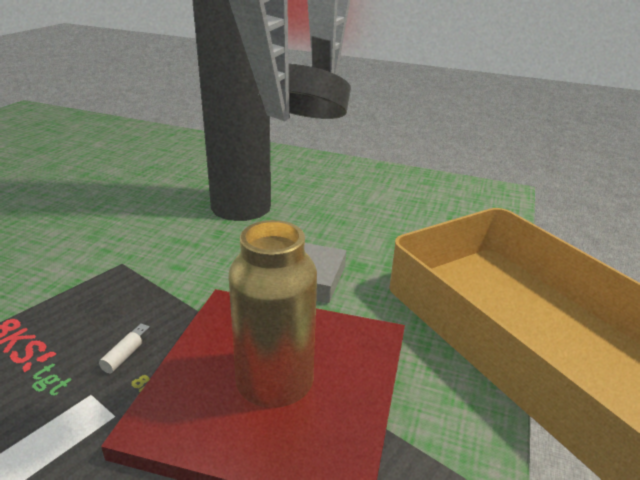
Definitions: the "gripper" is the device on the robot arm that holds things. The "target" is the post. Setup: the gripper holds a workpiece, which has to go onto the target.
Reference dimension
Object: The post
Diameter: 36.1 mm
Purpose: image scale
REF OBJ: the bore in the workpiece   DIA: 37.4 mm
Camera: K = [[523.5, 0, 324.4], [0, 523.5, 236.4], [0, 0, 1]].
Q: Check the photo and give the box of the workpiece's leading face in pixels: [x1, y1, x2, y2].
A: [258, 90, 346, 119]

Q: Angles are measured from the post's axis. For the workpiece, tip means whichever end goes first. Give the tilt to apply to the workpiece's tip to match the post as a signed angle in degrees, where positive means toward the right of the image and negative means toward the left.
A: +10.0°

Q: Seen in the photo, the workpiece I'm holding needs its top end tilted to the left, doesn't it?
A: Yes

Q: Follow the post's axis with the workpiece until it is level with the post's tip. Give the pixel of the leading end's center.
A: [300, 247]

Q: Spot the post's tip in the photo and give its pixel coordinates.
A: [272, 235]

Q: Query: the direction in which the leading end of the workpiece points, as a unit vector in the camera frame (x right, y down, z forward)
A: [-0.17, 0.98, -0.02]

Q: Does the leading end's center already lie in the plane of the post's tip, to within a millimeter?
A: no

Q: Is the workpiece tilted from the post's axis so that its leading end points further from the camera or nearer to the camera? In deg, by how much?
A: nearer, 31.5°

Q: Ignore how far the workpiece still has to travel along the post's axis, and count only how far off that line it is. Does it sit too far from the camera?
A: No.

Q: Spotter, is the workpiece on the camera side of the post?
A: Yes

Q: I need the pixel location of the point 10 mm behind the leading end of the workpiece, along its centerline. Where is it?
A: [306, 84]

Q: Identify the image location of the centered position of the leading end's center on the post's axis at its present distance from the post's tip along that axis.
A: [270, 97]

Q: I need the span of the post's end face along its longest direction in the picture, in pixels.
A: 62 px

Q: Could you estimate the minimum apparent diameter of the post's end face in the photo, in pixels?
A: 32 px
